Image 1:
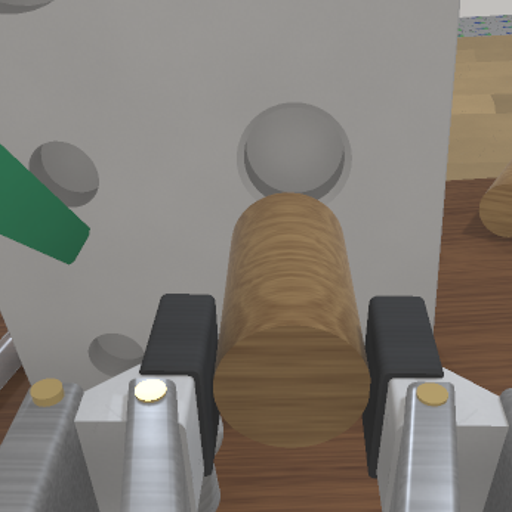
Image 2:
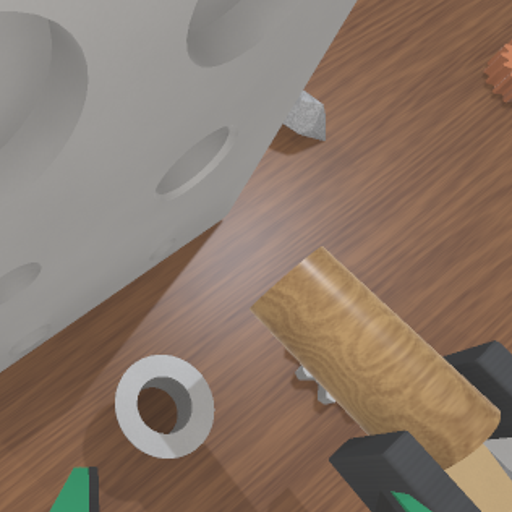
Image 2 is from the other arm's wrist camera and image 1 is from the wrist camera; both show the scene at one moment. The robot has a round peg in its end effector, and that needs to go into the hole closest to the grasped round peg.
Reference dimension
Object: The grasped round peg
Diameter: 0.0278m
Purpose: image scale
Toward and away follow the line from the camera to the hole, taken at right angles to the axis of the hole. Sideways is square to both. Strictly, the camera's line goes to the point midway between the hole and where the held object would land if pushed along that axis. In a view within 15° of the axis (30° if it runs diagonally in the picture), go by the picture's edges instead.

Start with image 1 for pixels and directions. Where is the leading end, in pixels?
[287, 246]

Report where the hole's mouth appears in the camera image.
[294, 161]

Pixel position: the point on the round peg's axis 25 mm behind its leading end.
[289, 299]

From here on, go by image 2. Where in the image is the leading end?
[285, 278]

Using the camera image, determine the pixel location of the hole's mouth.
[196, 166]

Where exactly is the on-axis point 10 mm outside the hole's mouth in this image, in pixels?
[217, 188]

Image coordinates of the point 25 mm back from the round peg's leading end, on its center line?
[353, 345]

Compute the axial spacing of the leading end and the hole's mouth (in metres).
0.043 m

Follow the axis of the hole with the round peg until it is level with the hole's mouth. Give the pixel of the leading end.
[190, 175]

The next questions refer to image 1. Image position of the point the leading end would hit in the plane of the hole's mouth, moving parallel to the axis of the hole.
[291, 176]

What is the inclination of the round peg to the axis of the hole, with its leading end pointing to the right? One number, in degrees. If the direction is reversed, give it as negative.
-2

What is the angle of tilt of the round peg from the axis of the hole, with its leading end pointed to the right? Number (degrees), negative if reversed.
-2

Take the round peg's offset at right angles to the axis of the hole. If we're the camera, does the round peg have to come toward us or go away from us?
toward us

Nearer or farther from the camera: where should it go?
nearer

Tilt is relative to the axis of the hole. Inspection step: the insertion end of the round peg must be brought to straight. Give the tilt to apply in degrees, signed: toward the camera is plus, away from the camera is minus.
2°

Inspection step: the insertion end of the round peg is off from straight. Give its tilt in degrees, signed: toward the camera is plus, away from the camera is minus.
-2°

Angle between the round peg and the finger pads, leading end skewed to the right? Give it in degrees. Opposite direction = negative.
-1

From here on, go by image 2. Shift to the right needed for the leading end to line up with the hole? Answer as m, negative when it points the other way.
0.003

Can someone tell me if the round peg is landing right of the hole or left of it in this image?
It's landing left of it.
